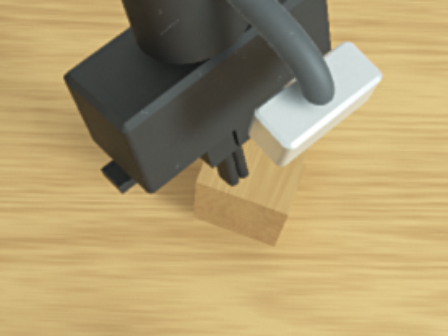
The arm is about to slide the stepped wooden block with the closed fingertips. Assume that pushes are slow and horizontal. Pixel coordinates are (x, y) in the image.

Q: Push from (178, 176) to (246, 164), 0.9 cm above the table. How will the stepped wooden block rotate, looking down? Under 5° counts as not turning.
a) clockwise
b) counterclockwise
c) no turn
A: a
